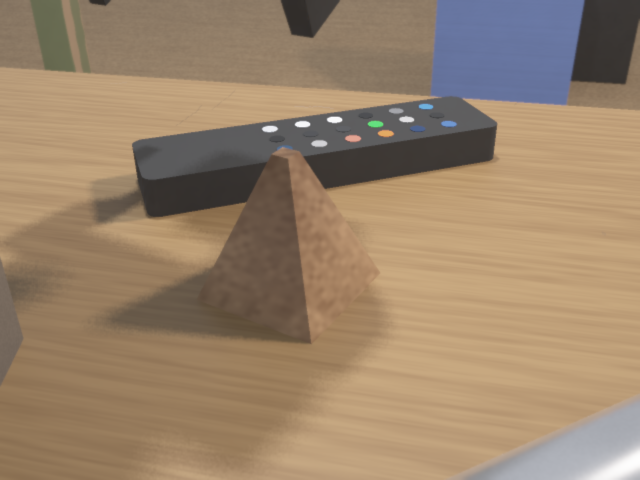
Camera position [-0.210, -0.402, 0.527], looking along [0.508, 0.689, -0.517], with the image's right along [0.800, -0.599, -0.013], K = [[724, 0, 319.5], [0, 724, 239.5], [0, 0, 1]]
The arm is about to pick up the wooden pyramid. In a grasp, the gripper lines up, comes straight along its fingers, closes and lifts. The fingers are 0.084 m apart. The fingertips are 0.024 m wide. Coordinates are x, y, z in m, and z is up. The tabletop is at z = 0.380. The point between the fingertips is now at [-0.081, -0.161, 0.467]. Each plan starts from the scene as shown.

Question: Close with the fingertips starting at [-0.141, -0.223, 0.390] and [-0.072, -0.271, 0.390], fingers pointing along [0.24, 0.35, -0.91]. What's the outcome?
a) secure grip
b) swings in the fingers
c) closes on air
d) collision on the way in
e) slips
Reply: e

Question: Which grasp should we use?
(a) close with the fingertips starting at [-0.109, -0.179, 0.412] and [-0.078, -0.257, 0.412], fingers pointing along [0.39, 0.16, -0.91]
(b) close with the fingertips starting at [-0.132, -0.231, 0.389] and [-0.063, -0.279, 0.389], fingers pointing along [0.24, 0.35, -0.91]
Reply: (a)

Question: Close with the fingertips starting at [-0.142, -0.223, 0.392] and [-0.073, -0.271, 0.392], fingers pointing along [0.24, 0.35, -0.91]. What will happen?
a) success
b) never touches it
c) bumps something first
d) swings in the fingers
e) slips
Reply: e

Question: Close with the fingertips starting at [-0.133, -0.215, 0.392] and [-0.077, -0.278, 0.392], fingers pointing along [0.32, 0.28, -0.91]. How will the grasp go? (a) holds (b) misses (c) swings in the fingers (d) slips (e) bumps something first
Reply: d

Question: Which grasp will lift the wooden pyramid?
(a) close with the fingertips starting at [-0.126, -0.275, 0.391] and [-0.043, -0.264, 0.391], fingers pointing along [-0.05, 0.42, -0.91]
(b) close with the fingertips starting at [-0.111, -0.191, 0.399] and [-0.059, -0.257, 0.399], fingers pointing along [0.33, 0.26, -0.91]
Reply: (b)

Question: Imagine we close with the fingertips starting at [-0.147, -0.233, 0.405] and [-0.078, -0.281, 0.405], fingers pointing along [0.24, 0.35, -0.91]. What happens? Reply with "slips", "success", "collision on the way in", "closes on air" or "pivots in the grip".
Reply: closes on air
